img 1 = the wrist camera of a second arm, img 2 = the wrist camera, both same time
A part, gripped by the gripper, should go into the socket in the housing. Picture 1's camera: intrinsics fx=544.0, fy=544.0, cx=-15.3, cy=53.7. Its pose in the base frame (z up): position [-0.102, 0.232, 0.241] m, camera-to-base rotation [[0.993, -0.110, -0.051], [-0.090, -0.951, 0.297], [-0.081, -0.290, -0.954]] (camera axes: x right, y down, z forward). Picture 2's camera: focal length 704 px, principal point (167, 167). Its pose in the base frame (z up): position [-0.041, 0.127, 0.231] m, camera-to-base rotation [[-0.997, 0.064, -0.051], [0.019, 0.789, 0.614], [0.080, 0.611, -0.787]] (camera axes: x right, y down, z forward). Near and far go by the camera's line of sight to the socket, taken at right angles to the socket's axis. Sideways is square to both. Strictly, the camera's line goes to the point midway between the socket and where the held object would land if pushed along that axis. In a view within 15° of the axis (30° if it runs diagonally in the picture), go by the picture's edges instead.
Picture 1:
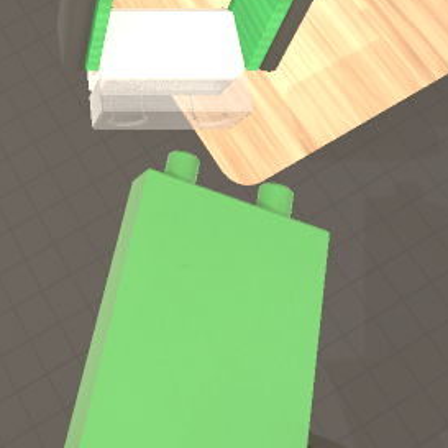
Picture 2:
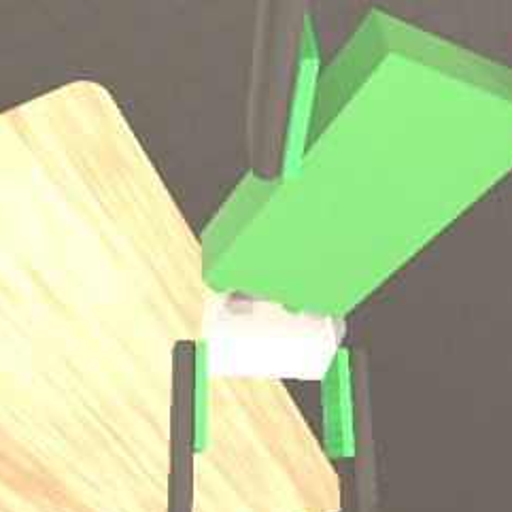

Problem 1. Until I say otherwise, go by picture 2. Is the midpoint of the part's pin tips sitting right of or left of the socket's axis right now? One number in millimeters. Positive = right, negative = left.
-5.2
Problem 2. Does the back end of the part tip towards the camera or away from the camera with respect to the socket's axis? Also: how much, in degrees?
away, 7 degrees
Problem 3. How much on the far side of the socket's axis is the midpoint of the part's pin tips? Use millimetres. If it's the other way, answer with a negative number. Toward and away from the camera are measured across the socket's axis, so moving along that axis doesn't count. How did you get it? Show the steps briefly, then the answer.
Picture 2: tip at (253, 294), socket at (277, 302)
Picture 1: tip at (230, 171), socket at (169, 120)
Let g be the gap along the axis, d the offset away from picture 2's camera, and s the offset to the right in picture 2
s ≈ -5.2 mm
In picture 2 it looks 0.0 mm out along the axis: 0.59 g + 0.81 d + 0.02 s = 0.0
In picture 1 it looks 10.3 mm out along the axis: 0.96 g + 0.23 d - 0.18 s = 10.3
Solving: g = 11.8 mm, d = -8.5 mm
Final answer: -8.5
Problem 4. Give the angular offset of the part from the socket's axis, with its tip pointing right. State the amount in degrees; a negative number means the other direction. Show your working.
Tip at (253, 294)
50 mm back along its center line: (406, 131)
If it were straight, that would be at (304, 111)
The difference has a component of 106.3 px right
At about 6.47 px/mm, that's 106.3 / 6.47 = 16.4 mm
Its back end leans asin(16.4 / 50) = 19° that way, so its tip points left
Final answer: -19
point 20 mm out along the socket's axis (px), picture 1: (184, 221)
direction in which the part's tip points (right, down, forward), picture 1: [0.35, -0.85, 0.39]
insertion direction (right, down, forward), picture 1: [0.00, -0.91, 0.42]
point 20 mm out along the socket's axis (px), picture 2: (294, 247)
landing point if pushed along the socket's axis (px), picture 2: (245, 325)
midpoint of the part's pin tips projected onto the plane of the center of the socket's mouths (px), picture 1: (218, 110)
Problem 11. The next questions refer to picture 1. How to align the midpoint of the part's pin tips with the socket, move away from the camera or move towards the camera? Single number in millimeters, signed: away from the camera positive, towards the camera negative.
3.1
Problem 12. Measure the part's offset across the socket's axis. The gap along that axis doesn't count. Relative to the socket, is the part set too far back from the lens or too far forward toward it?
Too far forward toward the lens, 3.1 mm.
